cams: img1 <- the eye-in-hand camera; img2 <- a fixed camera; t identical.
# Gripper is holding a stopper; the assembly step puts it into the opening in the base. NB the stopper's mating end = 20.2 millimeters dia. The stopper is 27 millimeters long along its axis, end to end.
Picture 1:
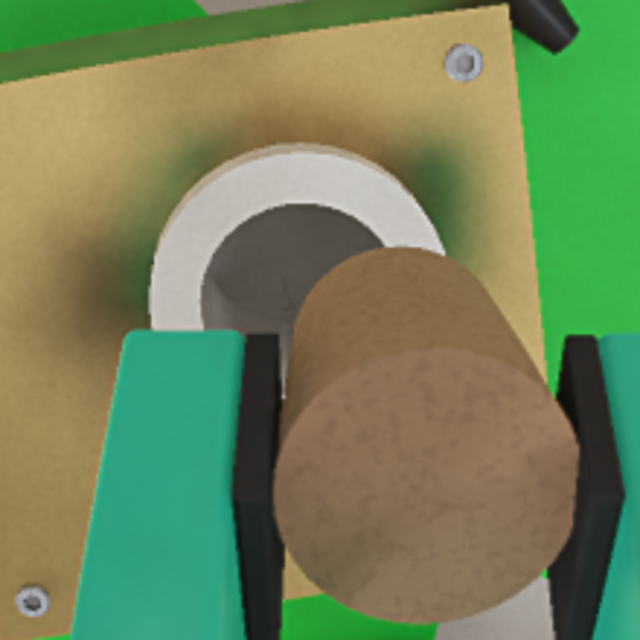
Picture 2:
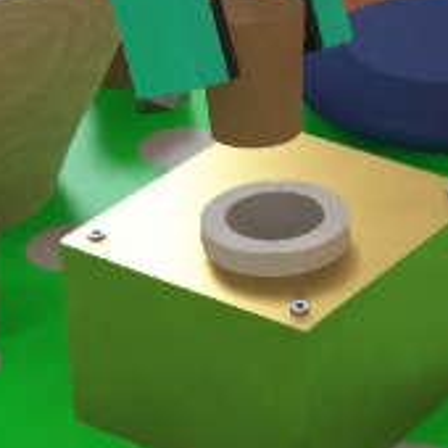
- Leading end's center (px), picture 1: (397, 346)
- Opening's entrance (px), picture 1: (301, 302)
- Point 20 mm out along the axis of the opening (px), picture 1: (315, 364)
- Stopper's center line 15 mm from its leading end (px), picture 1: (413, 418)
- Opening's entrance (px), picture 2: (274, 215)
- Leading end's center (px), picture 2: (255, 130)
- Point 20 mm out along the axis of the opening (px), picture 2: (271, 131)
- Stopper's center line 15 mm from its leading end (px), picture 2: (252, 62)
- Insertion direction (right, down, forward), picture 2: [0.00, 0.90, 0.44]
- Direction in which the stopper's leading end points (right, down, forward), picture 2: [0.01, 0.93, 0.37]
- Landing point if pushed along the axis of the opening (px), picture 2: (260, 232)
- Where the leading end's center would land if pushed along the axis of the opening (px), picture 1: (367, 275)

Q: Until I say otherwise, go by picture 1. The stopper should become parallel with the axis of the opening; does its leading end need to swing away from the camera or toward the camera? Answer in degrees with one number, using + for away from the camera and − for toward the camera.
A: 2

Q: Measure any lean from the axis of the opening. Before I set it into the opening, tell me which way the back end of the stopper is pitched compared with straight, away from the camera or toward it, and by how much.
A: Away from the camera by 2°

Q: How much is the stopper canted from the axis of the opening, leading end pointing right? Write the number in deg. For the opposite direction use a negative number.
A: 4

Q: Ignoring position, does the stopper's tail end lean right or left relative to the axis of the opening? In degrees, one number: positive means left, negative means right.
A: 4

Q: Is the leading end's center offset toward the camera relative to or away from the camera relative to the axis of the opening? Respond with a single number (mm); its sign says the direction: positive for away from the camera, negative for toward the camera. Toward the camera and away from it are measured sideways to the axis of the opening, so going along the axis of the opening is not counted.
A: -0.6
